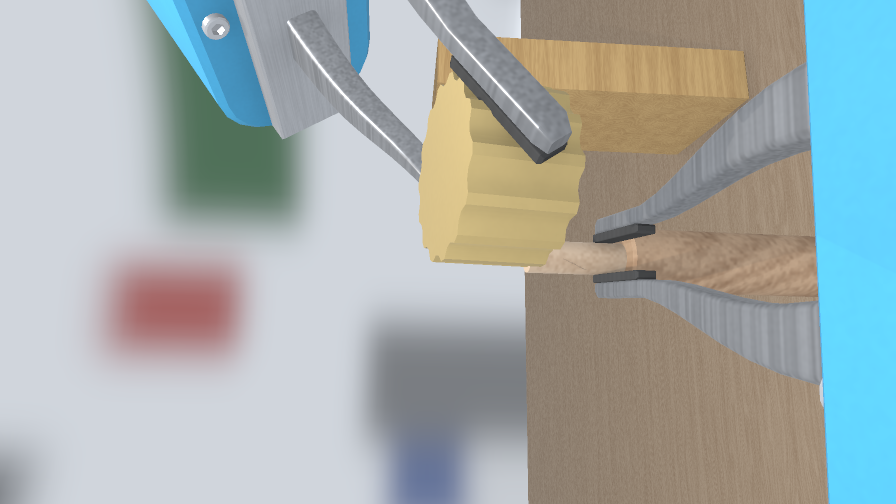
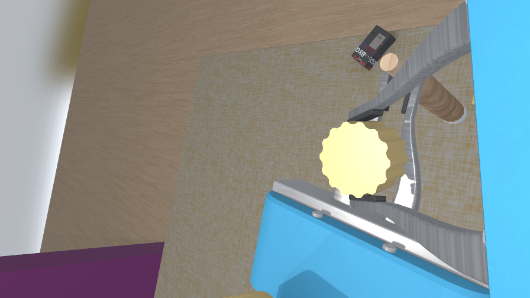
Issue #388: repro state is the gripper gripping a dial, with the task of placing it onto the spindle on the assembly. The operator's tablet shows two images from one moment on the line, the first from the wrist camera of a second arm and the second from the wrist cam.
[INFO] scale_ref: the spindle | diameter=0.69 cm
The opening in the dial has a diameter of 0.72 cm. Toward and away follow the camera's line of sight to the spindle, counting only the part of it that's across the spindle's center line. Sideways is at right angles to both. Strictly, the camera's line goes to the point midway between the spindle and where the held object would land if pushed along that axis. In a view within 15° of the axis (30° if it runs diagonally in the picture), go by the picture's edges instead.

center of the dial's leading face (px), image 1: [536, 179]
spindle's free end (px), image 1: [526, 256]
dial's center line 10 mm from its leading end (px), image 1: [470, 172]
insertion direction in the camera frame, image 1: [0.99, 0.04, 0.11]
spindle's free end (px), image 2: [388, 62]
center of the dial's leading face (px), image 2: [371, 155]
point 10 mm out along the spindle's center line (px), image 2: [378, 53]
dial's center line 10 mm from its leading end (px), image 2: [358, 158]
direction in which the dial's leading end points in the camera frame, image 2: [0.71, -0.08, 0.70]
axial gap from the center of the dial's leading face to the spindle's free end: 8.6 mm
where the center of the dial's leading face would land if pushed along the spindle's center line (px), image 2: [381, 157]
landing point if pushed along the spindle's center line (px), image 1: [594, 182]
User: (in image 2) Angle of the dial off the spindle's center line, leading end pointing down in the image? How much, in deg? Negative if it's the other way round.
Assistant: -10
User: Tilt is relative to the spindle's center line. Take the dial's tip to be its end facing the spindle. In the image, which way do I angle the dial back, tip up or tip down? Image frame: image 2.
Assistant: Tip down
